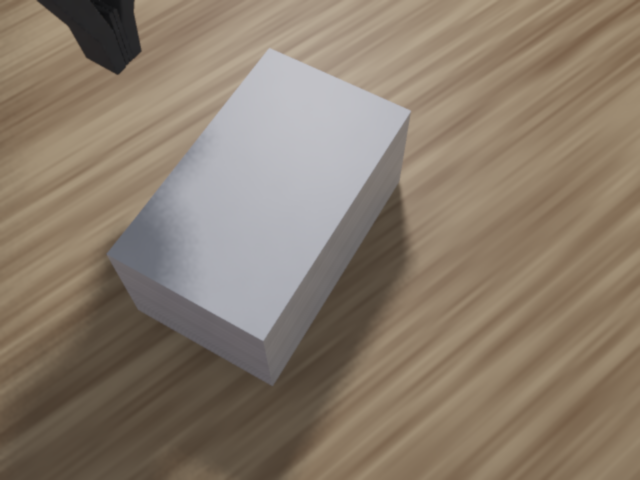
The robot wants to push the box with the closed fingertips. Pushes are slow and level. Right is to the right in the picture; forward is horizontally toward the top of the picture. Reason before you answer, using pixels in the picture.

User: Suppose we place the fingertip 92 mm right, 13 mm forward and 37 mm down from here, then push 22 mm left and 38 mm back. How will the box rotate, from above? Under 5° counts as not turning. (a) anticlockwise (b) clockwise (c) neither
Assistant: Center of mass: (270, 213)
Path: (360, 89) to (307, 165)
Looking along the push, its line passes 1 mm left of the center of mass.
That leaves almost no lever to turn it.
Answer: c
